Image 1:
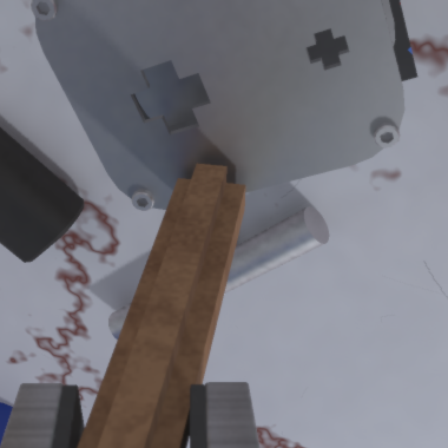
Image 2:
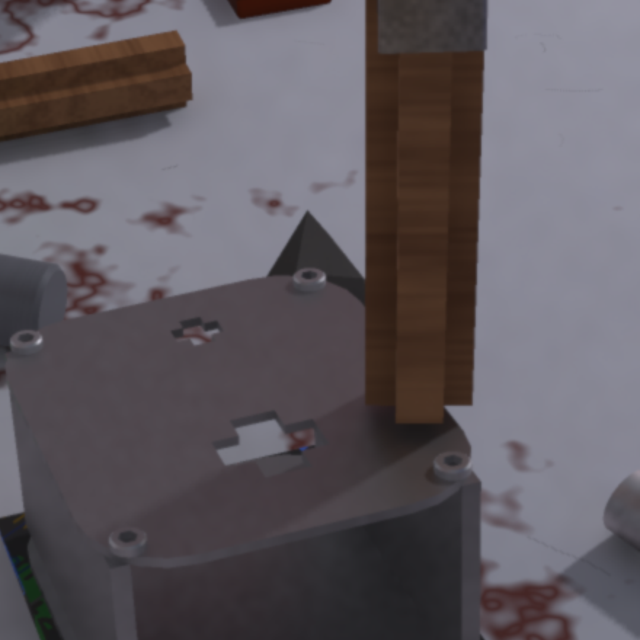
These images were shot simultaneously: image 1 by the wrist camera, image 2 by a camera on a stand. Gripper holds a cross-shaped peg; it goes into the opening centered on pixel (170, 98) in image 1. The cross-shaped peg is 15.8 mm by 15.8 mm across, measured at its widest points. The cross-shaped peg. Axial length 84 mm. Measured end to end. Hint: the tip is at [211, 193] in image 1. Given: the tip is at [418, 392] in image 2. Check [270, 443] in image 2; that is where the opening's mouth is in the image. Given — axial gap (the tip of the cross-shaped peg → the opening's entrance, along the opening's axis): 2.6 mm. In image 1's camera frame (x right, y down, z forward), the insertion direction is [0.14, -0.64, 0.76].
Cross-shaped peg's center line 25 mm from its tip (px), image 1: [190, 261]
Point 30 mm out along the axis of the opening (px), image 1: [143, 172]
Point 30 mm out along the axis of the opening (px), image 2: [260, 271]
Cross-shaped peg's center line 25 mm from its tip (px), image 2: [420, 253]
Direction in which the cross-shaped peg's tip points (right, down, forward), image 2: [0.11, 0.83, 0.55]
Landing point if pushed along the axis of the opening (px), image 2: [418, 406]
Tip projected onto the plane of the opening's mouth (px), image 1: [212, 187]

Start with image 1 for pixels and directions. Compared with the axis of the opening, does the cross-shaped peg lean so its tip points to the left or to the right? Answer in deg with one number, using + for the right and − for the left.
2

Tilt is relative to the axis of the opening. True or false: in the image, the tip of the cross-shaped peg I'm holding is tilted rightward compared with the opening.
True

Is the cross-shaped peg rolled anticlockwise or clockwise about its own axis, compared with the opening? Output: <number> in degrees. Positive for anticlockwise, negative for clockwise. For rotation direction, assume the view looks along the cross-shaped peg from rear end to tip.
-22

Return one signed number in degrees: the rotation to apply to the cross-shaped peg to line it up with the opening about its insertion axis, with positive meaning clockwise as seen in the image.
-22

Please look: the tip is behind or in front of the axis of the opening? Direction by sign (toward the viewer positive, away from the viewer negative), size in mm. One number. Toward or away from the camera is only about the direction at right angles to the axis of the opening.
-19.0

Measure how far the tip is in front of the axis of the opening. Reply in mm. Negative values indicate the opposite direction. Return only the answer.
-19.0

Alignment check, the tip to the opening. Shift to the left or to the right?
Left

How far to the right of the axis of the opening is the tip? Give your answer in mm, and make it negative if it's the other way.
14.7

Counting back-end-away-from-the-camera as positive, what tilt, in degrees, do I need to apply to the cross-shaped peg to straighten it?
-2 degrees

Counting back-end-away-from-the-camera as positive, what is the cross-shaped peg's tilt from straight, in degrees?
2 degrees

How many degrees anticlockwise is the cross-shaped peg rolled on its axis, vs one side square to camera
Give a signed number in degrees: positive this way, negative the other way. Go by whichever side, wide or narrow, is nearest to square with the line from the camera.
14

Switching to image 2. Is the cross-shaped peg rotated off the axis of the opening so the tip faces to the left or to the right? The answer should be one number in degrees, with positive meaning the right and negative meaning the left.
-1
